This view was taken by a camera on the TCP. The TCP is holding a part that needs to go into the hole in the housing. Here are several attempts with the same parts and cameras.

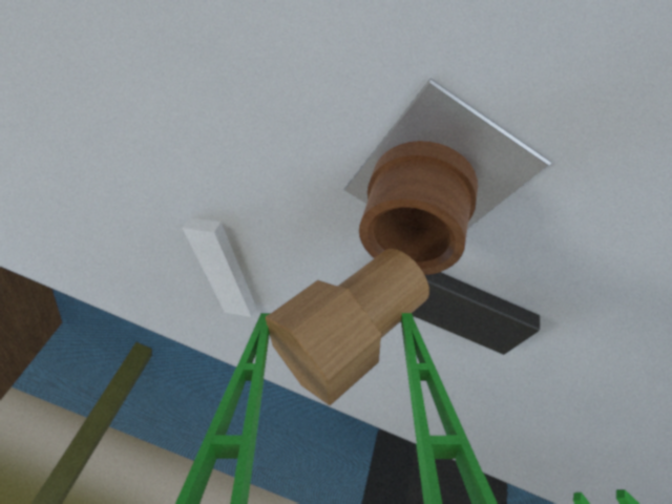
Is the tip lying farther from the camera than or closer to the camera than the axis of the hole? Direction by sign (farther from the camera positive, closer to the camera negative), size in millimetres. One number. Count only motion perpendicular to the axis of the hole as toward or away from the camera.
+6.5
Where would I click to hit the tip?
[403, 276]
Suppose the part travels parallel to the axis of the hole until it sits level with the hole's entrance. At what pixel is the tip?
[409, 251]
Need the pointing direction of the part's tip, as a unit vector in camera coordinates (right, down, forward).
[0.74, -0.51, 0.44]

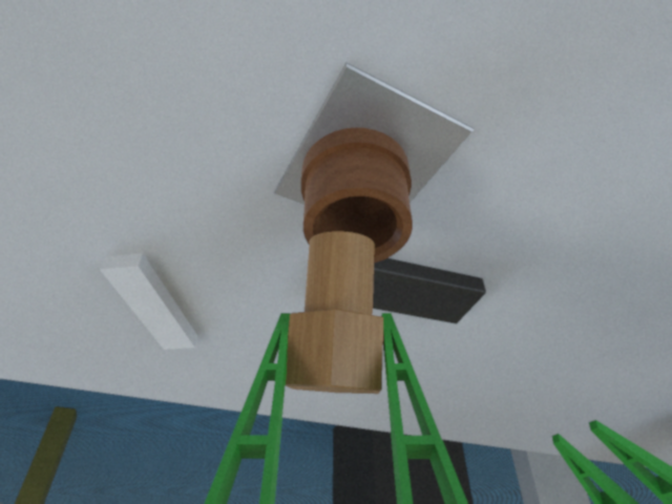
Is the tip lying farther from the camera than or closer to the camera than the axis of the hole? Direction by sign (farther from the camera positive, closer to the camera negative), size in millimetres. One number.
+2.6
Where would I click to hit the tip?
[341, 244]
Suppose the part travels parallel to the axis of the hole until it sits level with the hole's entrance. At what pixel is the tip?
[341, 235]
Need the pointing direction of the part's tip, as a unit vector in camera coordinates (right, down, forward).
[0.05, -0.94, 0.34]

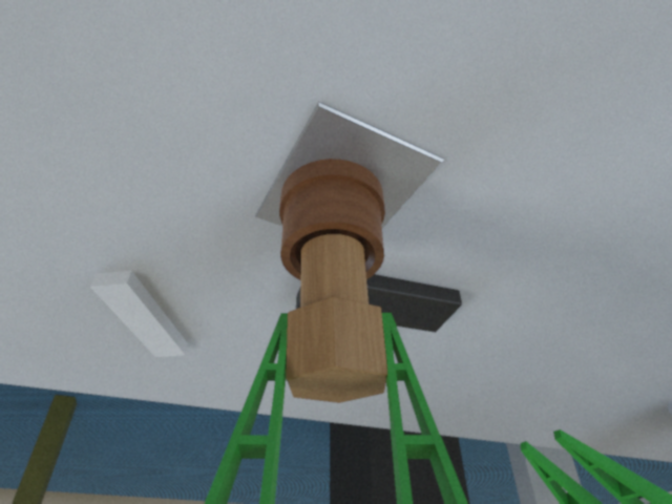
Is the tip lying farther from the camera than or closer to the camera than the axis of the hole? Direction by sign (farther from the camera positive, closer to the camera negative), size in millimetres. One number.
-4.3
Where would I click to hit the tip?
[332, 253]
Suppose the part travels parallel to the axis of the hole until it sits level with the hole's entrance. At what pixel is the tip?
[332, 250]
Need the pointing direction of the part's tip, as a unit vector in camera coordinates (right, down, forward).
[-0.04, -0.82, 0.56]

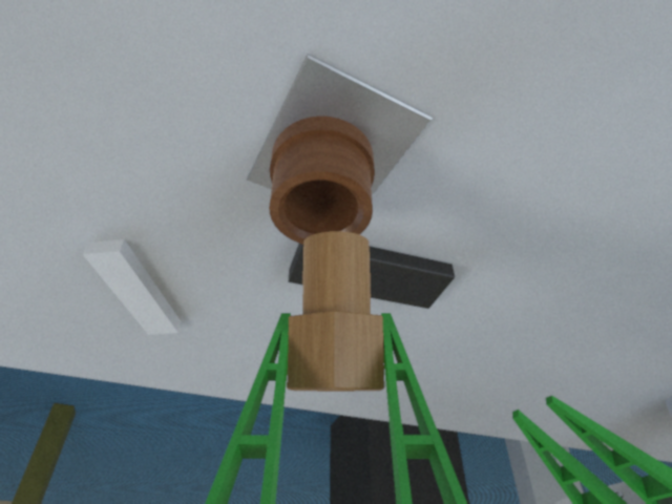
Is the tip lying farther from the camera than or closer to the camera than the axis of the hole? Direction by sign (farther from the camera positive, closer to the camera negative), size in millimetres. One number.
-0.6
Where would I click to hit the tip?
[336, 243]
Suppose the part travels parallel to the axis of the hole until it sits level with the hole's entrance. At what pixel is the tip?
[336, 211]
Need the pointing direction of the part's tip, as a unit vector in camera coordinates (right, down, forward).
[0.00, -0.95, 0.31]

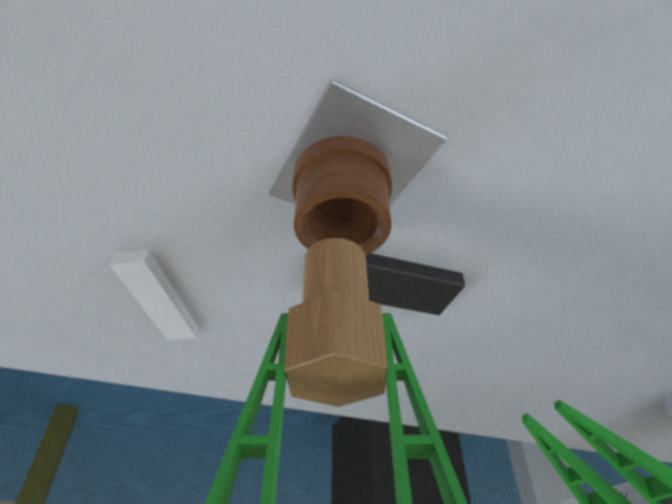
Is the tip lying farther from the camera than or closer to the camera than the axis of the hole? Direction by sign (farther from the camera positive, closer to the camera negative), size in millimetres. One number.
-0.1
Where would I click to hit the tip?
[334, 259]
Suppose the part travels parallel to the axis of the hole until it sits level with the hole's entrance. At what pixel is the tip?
[334, 227]
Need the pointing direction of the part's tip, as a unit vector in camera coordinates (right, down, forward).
[-0.01, -0.73, 0.68]

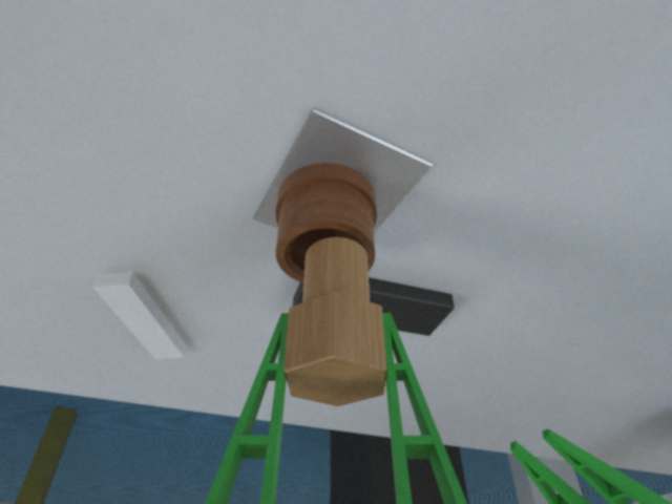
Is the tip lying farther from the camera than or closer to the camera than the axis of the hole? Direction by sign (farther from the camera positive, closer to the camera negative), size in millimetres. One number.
-6.3
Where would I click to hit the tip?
[336, 258]
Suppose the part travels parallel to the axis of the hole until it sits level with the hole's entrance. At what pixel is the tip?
[336, 246]
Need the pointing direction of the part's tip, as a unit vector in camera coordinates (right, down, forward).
[0.00, -0.75, 0.66]

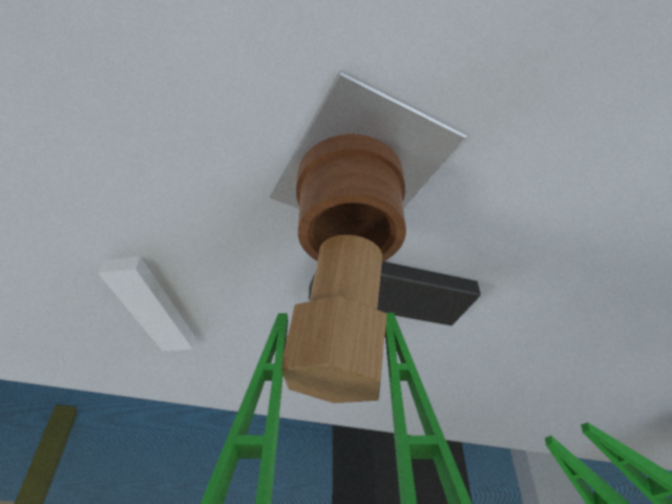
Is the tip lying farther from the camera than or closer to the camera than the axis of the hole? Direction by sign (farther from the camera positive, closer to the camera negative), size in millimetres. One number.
+7.1
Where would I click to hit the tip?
[350, 254]
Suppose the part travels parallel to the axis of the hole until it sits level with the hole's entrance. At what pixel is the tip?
[350, 248]
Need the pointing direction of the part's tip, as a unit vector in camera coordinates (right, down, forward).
[0.14, -0.81, 0.57]

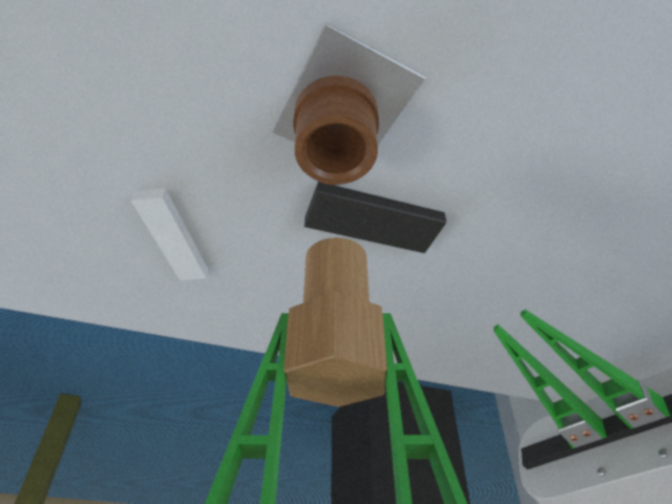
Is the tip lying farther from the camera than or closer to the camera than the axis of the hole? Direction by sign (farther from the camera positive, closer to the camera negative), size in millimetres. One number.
0.0
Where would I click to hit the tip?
[336, 258]
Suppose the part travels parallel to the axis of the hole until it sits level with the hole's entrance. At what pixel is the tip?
[336, 152]
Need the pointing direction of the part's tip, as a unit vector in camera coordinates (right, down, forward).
[0.00, -0.75, 0.66]
